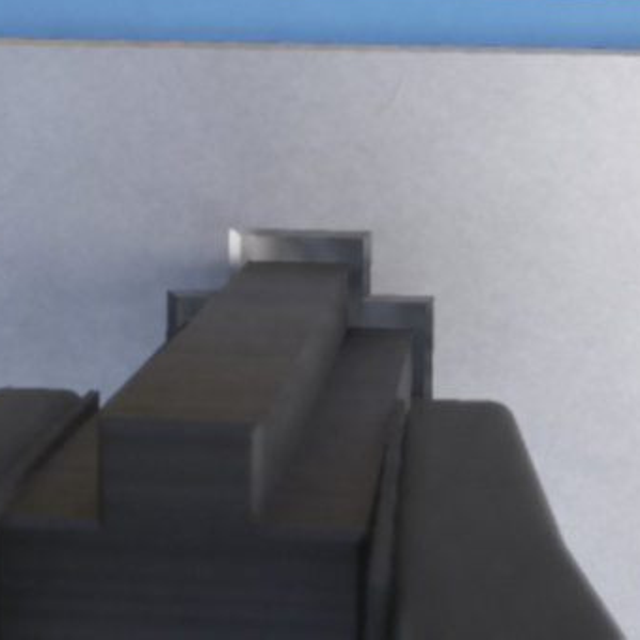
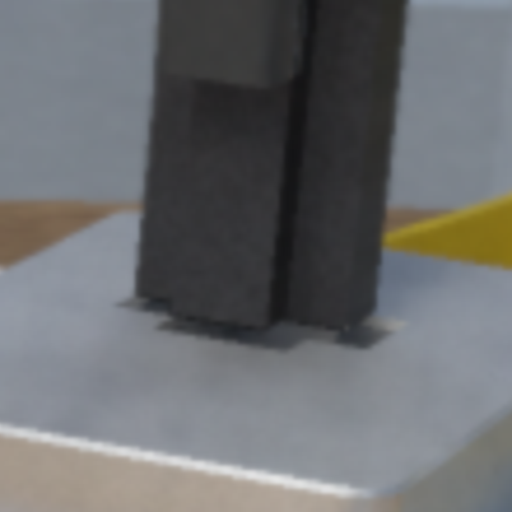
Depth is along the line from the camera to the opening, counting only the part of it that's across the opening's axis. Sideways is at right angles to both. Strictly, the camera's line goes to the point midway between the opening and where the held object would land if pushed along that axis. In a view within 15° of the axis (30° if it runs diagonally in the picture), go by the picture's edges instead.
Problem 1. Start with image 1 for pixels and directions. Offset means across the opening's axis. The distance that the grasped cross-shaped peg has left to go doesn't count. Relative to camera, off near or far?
Far
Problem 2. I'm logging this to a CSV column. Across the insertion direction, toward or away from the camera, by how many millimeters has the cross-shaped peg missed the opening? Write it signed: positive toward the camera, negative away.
-1.0
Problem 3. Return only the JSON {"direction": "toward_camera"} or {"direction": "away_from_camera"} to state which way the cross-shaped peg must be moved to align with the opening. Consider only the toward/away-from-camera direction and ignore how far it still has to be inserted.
{"direction": "toward_camera"}
